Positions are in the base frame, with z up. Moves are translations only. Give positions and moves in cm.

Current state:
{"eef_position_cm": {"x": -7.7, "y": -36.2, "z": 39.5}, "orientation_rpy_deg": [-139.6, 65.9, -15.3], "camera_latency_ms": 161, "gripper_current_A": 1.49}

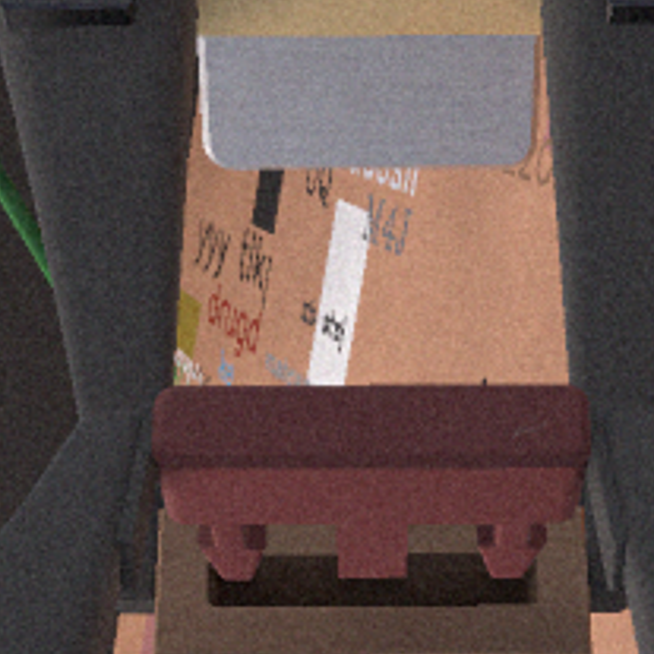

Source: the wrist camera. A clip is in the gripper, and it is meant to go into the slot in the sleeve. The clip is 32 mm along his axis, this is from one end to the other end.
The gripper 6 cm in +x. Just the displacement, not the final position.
{"x": 6.0, "y": 0.0, "z": 0.0}
